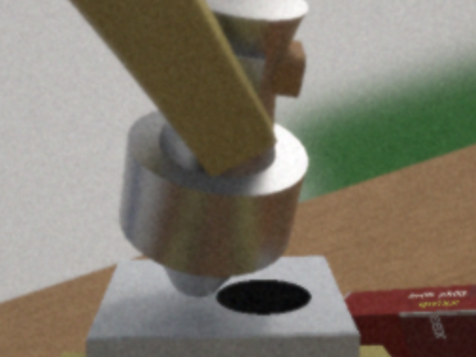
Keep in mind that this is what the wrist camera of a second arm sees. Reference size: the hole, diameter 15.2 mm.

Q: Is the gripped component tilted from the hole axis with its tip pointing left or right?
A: left

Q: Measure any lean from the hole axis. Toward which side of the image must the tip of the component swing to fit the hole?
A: Right

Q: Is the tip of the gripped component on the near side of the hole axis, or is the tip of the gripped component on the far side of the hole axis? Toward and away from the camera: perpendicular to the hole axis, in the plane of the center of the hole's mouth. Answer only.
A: near side

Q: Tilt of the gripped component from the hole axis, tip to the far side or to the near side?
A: far side

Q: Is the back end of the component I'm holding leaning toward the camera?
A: Yes.

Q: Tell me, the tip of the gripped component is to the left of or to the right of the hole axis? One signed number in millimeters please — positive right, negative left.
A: -11
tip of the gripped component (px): (195, 280)
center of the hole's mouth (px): (263, 296)
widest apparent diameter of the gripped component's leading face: 50 px
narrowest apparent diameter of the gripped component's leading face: 32 px
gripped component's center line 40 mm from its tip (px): (235, 40)
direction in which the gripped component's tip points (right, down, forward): [-0.16, 0.90, 0.42]
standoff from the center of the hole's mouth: 4 mm
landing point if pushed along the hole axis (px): (195, 302)
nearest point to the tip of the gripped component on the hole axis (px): (263, 273)
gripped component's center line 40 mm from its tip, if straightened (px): (190, 21)
